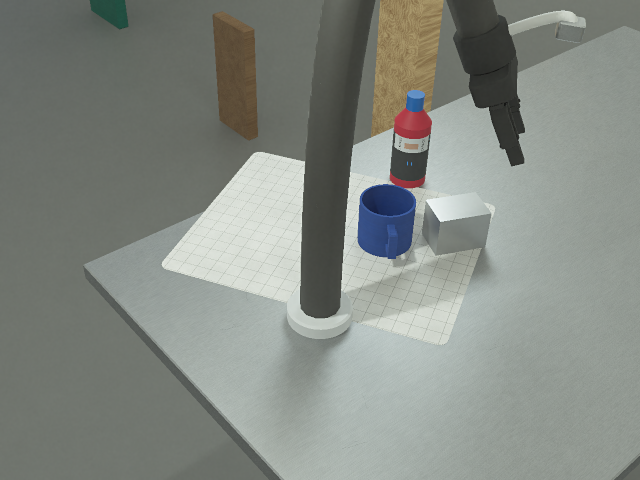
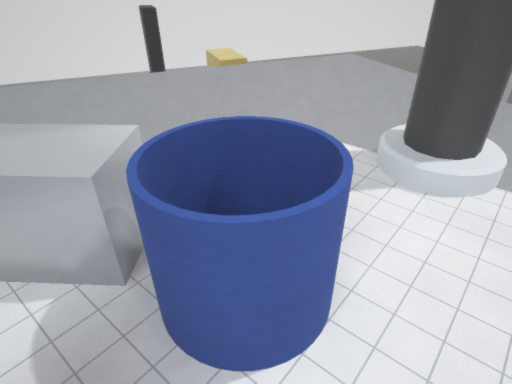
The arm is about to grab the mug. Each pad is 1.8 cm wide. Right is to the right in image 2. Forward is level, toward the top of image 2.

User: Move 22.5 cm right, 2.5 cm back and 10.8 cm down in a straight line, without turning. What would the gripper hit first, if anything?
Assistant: The mug
